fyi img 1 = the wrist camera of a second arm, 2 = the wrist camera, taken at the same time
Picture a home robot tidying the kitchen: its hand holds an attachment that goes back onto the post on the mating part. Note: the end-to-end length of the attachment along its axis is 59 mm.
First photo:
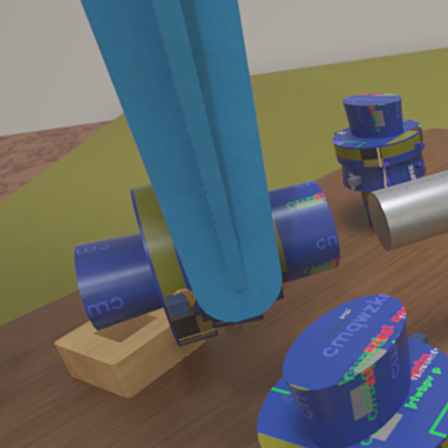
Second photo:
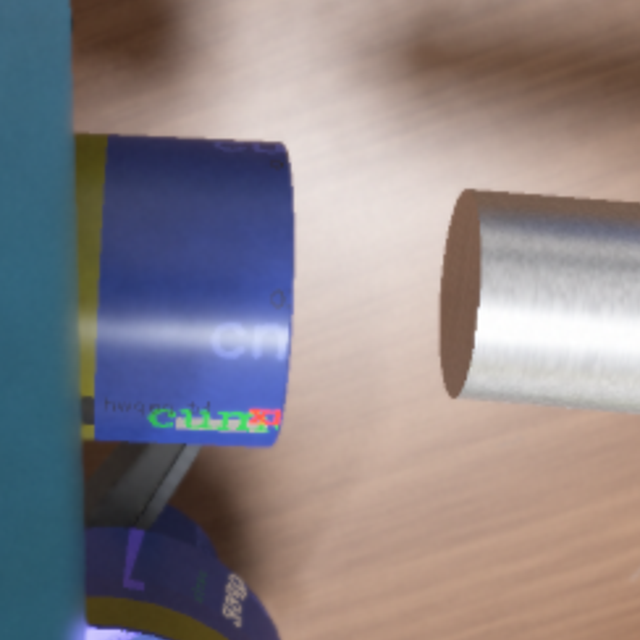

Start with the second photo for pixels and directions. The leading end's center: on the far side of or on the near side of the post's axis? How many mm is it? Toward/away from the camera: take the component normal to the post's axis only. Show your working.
The second photo: leading end at (277, 293), post at (458, 293)
The first photo: leading end at (324, 224), post at (379, 222)
Let g be the gap along the axis, d the offset away from the second photo's camera, and s the offset downward in the second photo
s ≈ 1.3 mm
In the second photo it looks 14.5 mm out along the axis: 0.98 g + 0.19 d = 14.5
In the first photo it looks -3.7 mm across the axis (down is positive): 0.99 d + 0.12 s = -3.7
Solving: g = 15.6 mm, d = -3.9 mm
Answer: near side, 3.9 mm
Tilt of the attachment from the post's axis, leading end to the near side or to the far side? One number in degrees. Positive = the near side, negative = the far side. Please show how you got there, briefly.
If it were straight, the attachment would be seen about 86° from end-on
It's seen about 84° from end-on
Its rear end leans 86 - 84 = 2° to the near side, so its leading end points to the far side
Answer: -2
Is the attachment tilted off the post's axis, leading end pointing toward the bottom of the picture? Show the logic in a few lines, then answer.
Leading end at (277, 293)
10 mm back along its center line: (155, 288)
If it were straight, that would be at (155, 283)
The difference has a component of 4.6 px toward the bottom of the picture
At about 12.21 px/mm, that's 4.6 / 12.21 = 0.4 mm
Its rear end leans asin(0.4 / 10) = 2° that way, so its leading end points toward the top of the picture
Answer: no
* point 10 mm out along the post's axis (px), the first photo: (346, 232)
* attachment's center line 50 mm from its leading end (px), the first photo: (129, 275)
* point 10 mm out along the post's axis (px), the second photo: (340, 283)
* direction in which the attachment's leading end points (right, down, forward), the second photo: [1.00, 0.05, 0.00]
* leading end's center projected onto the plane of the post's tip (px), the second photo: (466, 309)
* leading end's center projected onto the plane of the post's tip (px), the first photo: (377, 209)
